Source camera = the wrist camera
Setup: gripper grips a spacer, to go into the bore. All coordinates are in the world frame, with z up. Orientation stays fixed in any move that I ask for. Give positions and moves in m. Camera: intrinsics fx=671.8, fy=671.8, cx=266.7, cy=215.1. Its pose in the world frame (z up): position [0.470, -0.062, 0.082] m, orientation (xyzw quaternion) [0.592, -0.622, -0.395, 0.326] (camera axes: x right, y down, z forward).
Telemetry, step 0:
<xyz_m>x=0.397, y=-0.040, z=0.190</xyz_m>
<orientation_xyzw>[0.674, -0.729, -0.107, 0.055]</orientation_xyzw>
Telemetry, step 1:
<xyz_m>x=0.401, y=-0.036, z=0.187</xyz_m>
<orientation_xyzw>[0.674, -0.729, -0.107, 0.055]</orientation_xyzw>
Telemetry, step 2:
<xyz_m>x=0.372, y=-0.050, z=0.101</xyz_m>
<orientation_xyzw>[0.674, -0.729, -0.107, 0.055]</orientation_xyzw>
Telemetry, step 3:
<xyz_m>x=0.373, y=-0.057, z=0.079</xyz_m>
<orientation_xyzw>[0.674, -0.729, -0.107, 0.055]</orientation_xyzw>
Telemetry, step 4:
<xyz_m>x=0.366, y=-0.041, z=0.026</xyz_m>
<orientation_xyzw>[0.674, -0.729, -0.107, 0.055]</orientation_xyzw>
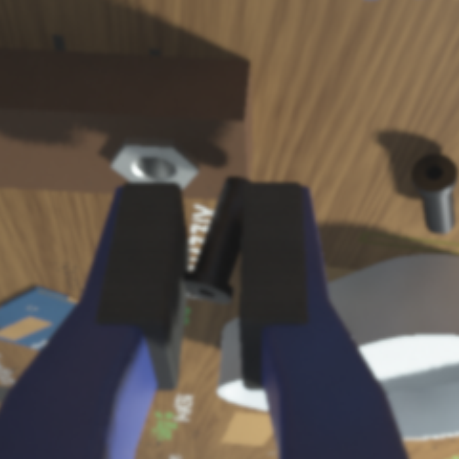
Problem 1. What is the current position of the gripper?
x=0.366, y=-0.041, z=0.026
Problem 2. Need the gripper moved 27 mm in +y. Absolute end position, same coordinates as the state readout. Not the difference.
x=0.366, y=-0.014, z=0.026
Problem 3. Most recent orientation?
[0.674, -0.729, -0.107, 0.055]
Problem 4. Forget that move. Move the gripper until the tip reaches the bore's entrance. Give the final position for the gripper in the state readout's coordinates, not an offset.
x=0.368, y=-0.024, z=0.024
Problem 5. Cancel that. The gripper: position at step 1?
x=0.401, y=-0.036, z=0.187
